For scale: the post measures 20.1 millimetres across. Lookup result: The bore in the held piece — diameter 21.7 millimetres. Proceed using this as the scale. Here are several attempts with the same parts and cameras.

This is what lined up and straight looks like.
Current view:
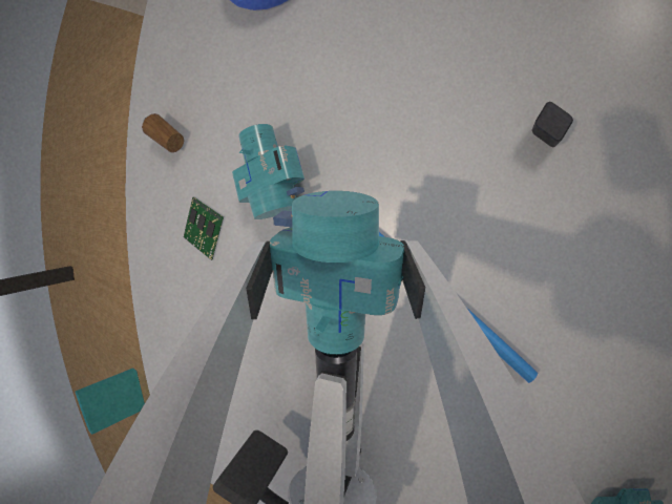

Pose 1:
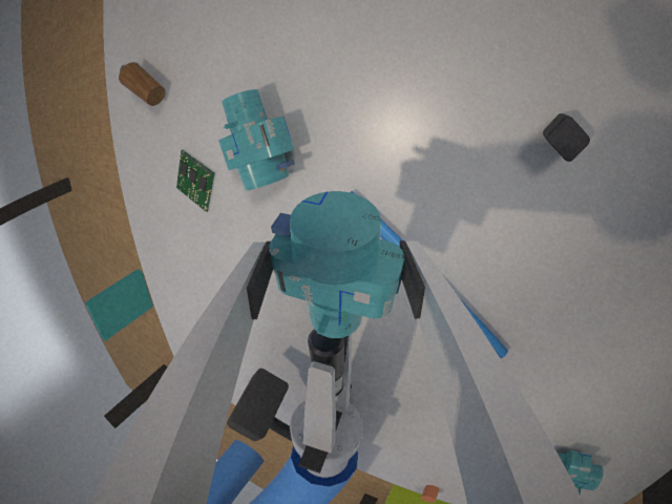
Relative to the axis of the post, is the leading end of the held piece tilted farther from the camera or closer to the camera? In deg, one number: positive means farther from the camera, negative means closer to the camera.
0
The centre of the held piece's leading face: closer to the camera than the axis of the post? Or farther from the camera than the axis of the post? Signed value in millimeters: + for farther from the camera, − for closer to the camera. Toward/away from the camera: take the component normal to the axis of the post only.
+2
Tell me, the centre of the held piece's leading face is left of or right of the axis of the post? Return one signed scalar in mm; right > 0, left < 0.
+5
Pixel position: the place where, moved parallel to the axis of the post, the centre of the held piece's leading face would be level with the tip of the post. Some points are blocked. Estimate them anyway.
(336, 335)
